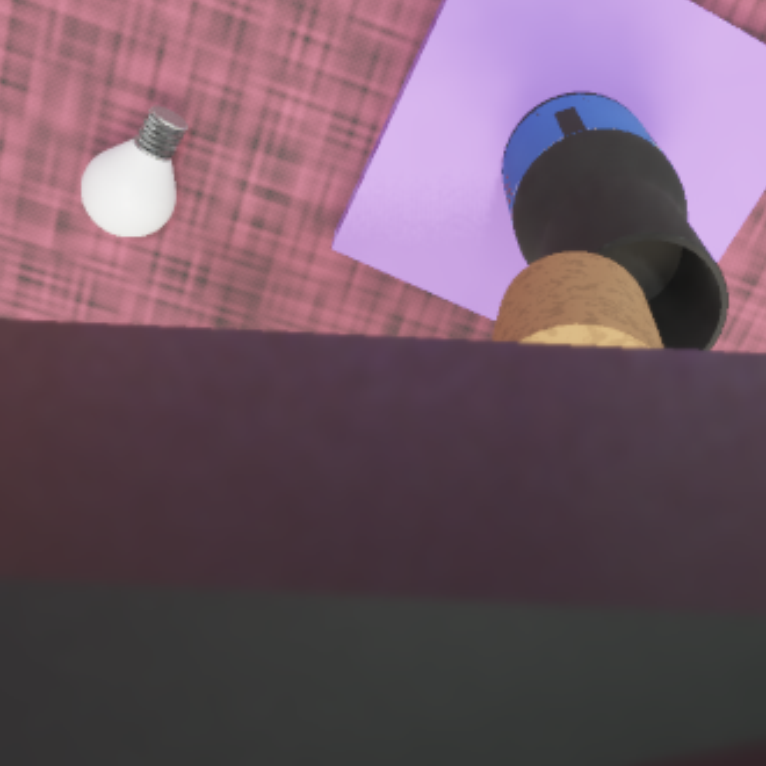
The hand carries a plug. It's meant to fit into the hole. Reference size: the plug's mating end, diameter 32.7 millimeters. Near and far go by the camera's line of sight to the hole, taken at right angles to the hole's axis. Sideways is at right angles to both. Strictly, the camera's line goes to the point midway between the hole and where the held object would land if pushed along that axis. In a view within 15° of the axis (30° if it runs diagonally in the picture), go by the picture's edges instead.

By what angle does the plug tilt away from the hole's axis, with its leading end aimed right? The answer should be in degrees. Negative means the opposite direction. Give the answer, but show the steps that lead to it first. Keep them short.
Leading end at (573, 321)
10 mm back along its center line: (574, 344)
If it were straight, that would be at (580, 343)
The difference has a component of 5.3 px left
At about 5.19 px/mm, that's 5.3 / 5.19 = 1.0 mm
Its back end leans asin(1.0 / 10) = 6° that way, so its leading end points right
So: 6
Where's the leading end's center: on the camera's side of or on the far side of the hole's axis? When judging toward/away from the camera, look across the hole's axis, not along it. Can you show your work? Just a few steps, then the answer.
Leading end at (573, 321), hole at (644, 313)
Gap along the axis ≈ 13.1 mm
Pushed straight in, it lands at (564, 295)
Its miss has a component of 46.3 px towards the camera
Scale that way ≈ 4.16 px/mm
Offset = 46.3 / 4.16 = 11.1 mm
So: camera's side
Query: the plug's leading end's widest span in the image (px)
150
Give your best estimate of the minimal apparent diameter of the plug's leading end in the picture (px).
134
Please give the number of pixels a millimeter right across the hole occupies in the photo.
4.7
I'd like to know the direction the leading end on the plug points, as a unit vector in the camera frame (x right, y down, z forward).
[0.04, -0.48, 0.87]
